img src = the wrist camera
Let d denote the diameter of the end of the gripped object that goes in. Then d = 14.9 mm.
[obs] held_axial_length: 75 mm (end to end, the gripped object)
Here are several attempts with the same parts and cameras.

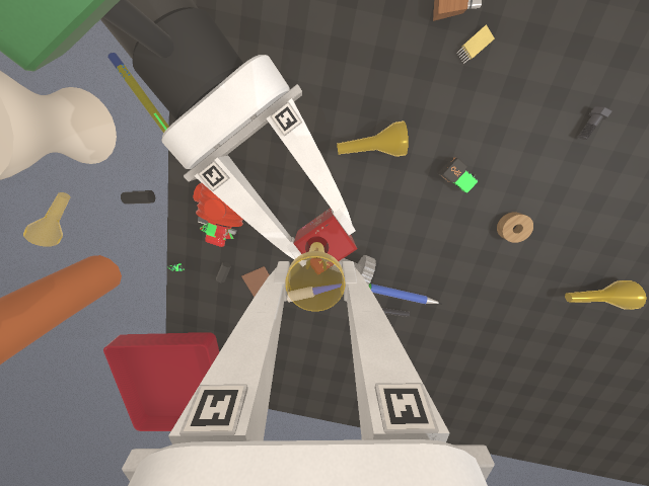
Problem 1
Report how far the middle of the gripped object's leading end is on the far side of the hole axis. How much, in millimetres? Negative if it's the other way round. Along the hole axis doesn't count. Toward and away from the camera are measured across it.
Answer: 0

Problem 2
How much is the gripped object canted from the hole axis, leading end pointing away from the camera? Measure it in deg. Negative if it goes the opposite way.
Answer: 0
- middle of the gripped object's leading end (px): (316, 248)
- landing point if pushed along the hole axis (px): (317, 247)
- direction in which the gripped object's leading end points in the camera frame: [-0.01, -0.27, 0.96]

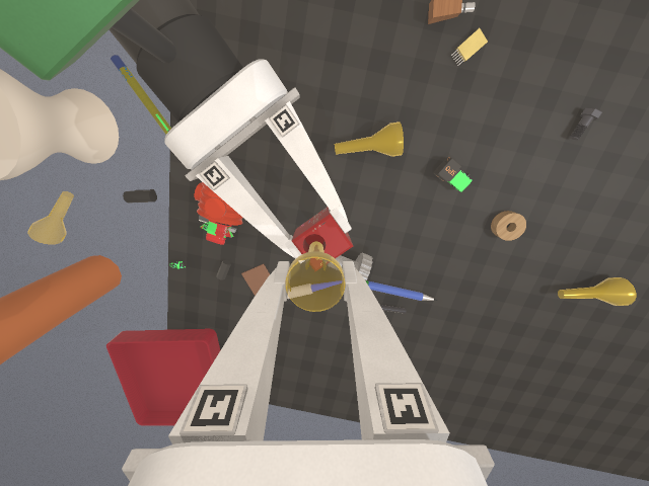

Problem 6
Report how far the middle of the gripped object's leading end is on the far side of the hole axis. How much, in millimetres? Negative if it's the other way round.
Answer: -1

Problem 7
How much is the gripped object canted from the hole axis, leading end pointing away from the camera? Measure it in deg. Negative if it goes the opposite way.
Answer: 0
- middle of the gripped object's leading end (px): (316, 248)
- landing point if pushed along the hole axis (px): (316, 244)
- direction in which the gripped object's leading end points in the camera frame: [-0.02, -0.28, 0.96]

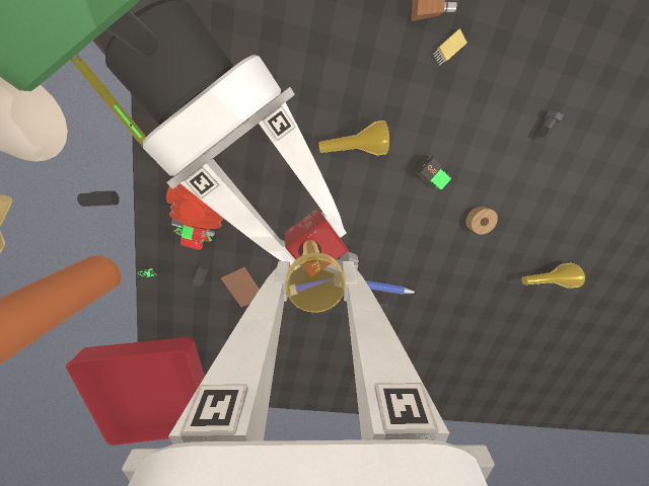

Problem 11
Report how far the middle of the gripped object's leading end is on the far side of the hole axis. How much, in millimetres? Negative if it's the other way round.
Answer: -5

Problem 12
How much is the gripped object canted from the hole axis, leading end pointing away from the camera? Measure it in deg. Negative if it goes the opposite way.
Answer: 1
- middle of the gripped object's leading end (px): (310, 246)
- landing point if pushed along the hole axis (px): (309, 245)
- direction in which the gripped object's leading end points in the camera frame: [-0.10, -0.31, 0.95]

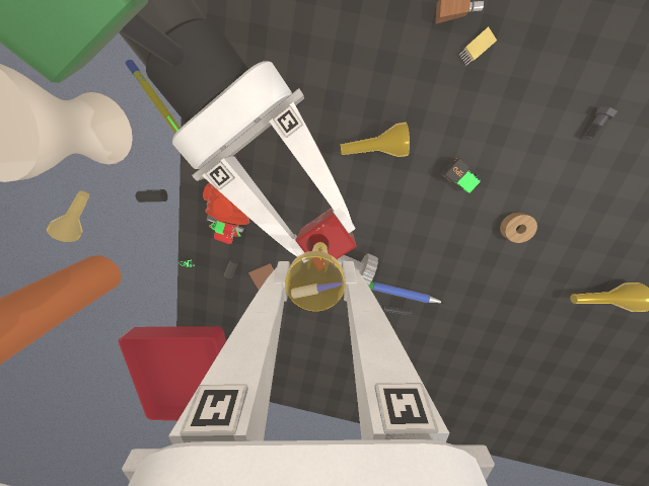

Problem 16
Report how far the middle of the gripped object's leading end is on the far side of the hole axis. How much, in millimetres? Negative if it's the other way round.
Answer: -1

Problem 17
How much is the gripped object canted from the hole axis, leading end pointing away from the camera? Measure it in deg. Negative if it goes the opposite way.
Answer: 0
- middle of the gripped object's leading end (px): (320, 248)
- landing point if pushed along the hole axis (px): (320, 244)
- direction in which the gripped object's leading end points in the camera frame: [0.03, -0.27, 0.96]

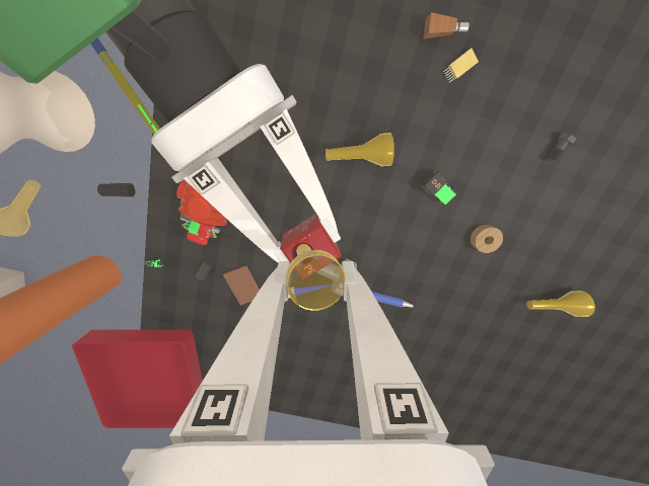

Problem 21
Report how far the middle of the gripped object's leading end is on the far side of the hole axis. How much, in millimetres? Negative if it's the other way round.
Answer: -6

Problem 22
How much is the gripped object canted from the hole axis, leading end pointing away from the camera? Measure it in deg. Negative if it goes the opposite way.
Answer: 3
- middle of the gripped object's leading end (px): (303, 250)
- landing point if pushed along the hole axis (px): (303, 247)
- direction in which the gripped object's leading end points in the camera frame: [-0.18, -0.24, 0.96]

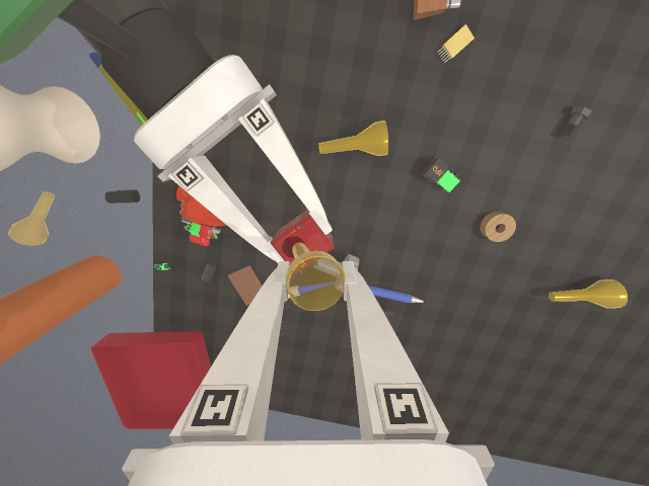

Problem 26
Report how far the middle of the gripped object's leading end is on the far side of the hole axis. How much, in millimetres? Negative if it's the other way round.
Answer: -2

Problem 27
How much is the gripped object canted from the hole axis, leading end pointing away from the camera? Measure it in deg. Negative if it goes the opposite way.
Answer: 4
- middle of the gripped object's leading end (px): (299, 249)
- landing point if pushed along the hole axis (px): (299, 247)
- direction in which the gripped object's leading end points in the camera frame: [-0.23, -0.26, 0.94]

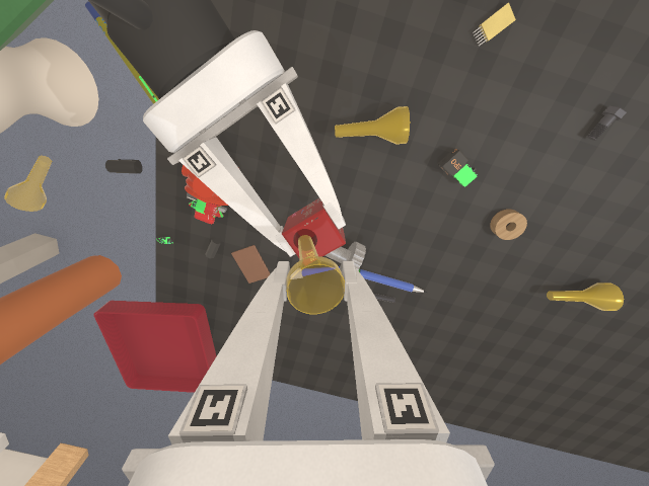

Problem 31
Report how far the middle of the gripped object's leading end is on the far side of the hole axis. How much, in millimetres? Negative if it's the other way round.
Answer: 0
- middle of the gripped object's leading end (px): (305, 241)
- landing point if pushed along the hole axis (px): (305, 240)
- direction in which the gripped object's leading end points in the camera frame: [-0.16, -0.40, 0.90]

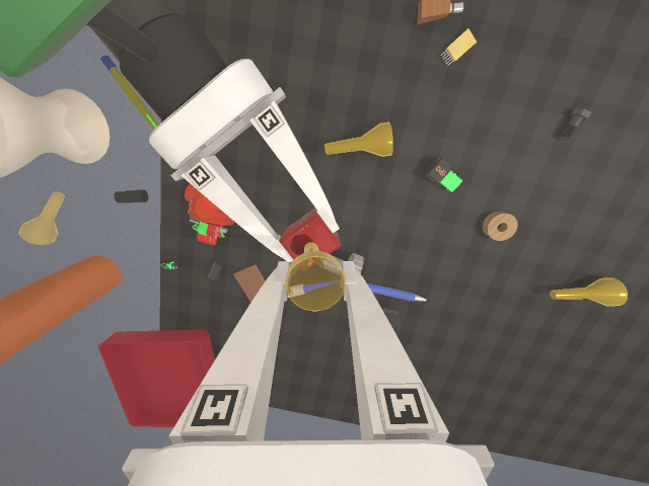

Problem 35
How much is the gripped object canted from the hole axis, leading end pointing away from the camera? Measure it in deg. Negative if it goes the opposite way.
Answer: 1
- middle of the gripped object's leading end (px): (311, 249)
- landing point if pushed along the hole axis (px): (311, 245)
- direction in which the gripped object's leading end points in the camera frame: [-0.08, -0.26, 0.96]
